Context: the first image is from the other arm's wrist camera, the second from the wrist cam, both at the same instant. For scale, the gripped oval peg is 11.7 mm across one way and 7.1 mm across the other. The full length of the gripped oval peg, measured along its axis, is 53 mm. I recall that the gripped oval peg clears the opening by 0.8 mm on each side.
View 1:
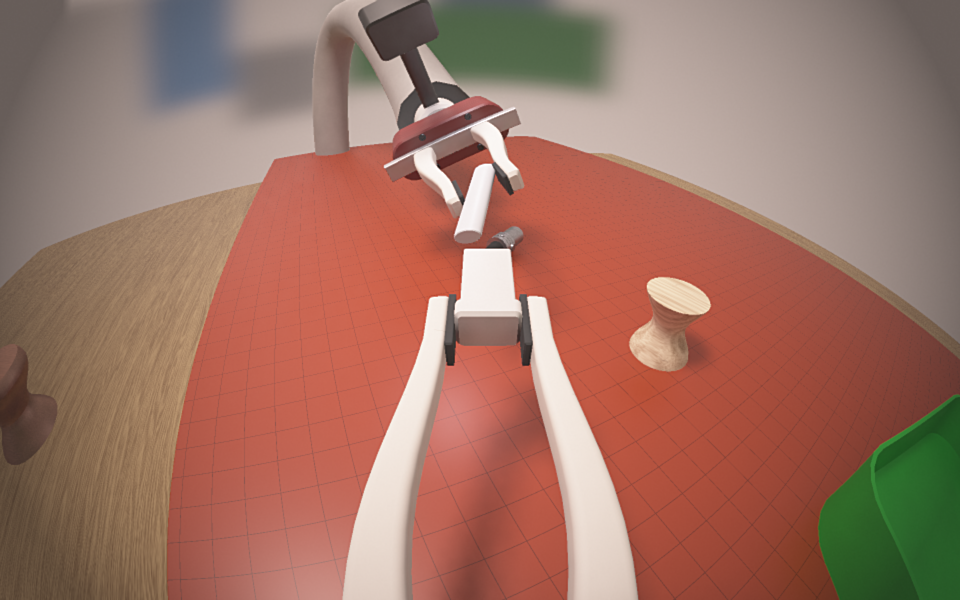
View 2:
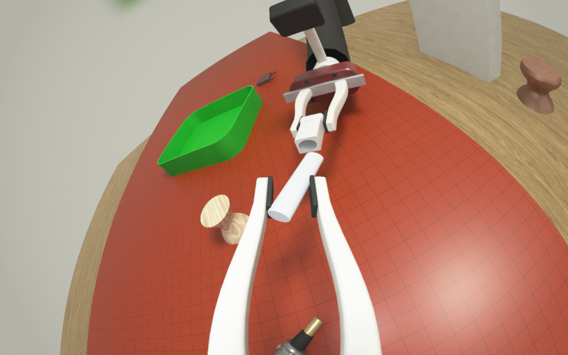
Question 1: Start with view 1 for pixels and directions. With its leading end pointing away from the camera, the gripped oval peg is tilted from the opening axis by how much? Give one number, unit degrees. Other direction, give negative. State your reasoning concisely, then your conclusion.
Leading end at [467, 237]
50 mm back along its center line: [484, 173]
If it were straight, that would be at [470, 184]
The difference has a component of 12.8 px toward the camera
At about 1.79 px/mm, that's 12.8 / 1.79 = 7.2 mm
Its rear end leans asin(7.2 / 50) = 8° that way, so its leading end points away from the camera
Final answer: 8
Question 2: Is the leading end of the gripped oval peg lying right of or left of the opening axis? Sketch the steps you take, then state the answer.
Leading end at [467, 237], opening at [487, 262]
Gap along the axis ≈ 16.4 mm
Pushed straight in, it lands at [465, 261]
Its miss has a component of 21.5 px left
Scale that way ≈ 2.78 px/mm
Offset = 21.5 / 2.78 = 7.7 mm
Final answer: left
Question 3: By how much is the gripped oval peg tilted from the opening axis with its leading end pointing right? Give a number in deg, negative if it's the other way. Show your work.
Leading end at [467, 237]
50 mm back along its center line: [484, 173]
If it were straight, that would be at [470, 184]
The difference has a component of 13.7 px right
At about 1.99 px/mm, that's 13.7 / 1.99 = 6.9 mm
Its rear end leans asin(6.9 / 50) = 8° that way, so its leading end points left
Final answer: -8
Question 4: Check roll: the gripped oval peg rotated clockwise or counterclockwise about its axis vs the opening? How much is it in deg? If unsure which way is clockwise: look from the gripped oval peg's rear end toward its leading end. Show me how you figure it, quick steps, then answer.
Across its leading end, its midline runs from [454, 239] to [480, 234]
Matched to the opening, that would run from [453, 235] to [481, 238]
So it's rolled about 20° clockwise
Final answer: 20° clockwise
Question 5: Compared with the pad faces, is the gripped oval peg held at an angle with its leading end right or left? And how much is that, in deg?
24° left
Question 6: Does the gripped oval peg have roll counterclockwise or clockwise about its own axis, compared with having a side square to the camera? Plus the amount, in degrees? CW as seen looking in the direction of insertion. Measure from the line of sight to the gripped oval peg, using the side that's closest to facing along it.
34° clockwise
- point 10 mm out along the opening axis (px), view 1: [487, 247]
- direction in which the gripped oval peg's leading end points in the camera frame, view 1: [-0.14, 0.75, -0.65]
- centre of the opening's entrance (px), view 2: [307, 145]
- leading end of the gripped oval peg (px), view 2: [314, 157]
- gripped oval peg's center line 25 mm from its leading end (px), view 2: [300, 180]
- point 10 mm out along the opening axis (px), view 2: [305, 153]
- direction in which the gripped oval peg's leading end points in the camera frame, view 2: [0.41, -0.56, 0.72]
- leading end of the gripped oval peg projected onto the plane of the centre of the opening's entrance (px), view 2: [318, 142]
